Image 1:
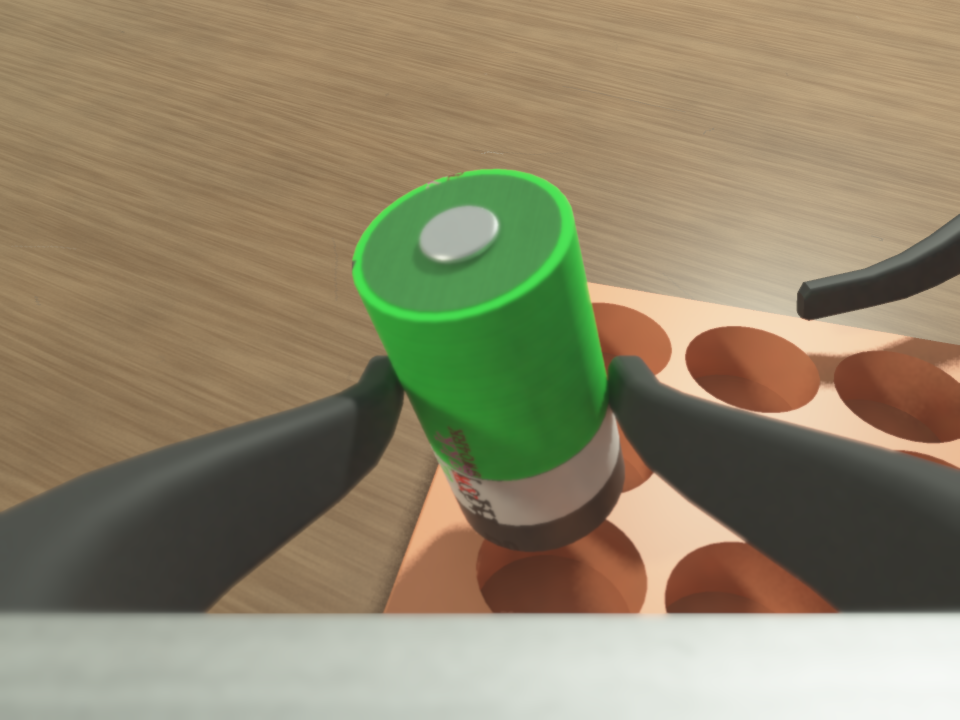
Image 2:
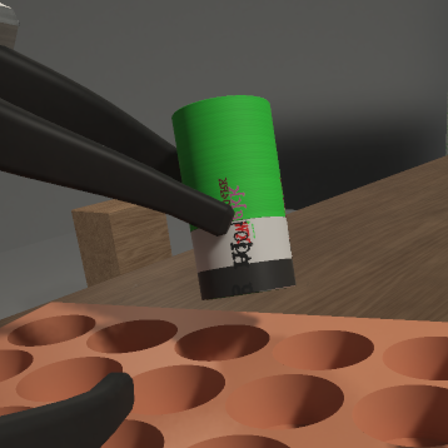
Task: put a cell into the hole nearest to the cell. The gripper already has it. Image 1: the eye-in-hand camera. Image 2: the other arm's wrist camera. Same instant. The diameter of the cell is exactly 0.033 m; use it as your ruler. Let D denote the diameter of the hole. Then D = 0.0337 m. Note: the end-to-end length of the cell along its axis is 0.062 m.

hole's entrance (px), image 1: [561, 570]
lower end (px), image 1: [539, 477]
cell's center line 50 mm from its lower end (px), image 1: [478, 292]
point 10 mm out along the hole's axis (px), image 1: [566, 539]
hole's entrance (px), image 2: [222, 341]
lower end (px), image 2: [249, 293]
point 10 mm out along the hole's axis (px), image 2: [218, 314]
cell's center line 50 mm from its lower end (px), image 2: [226, 145]
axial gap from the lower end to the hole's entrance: 15.6 mm
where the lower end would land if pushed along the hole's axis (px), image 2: [253, 335]
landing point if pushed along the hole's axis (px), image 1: [533, 527]
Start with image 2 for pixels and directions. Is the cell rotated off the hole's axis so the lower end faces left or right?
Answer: right
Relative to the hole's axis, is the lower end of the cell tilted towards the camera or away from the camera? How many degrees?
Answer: towards, 17°
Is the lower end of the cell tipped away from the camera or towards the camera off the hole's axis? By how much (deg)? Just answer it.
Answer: towards, 17°
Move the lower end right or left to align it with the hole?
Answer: left
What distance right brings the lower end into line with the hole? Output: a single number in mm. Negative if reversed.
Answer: -11.3
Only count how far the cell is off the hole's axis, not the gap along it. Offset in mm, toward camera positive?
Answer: -2.6 mm
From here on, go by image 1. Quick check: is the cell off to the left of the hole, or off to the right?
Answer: It's off to the left.
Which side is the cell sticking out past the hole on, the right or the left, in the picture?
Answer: left
